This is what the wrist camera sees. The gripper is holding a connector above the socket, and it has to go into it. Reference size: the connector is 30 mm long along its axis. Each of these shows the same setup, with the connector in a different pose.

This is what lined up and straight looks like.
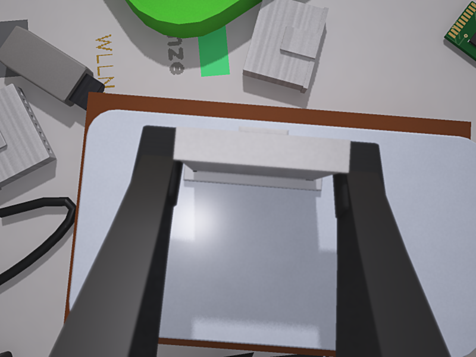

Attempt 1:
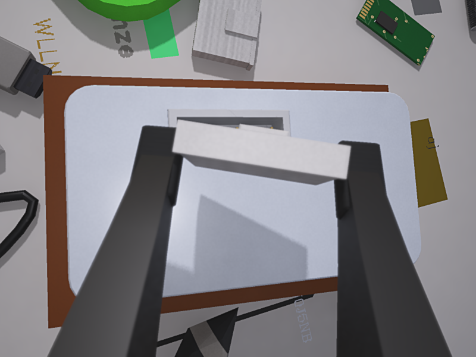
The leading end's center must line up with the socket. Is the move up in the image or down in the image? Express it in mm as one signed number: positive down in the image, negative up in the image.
-14
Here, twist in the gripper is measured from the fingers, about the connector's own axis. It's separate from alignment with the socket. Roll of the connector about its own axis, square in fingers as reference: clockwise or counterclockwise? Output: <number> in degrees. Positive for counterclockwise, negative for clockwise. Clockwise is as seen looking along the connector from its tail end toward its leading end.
-5
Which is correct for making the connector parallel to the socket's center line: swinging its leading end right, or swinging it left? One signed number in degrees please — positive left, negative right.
15
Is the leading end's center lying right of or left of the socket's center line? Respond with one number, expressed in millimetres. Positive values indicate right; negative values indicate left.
4
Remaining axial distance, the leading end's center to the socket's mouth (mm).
14 mm

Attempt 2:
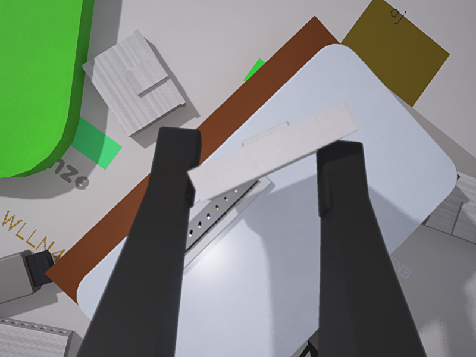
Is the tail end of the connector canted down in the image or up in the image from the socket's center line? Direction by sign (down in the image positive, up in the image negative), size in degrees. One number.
-5
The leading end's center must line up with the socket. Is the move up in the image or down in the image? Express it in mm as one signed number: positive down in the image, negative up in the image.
16
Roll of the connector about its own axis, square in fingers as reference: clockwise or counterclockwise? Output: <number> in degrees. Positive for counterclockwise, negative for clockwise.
29
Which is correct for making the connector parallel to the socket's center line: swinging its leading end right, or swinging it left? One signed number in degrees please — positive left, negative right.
4
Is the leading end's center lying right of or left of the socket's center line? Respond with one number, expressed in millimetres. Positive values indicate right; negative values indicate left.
15
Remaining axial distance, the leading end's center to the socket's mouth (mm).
Can't tell exactly when looking along the axis: roughly 1 to 14 mm. A side view would settle it.
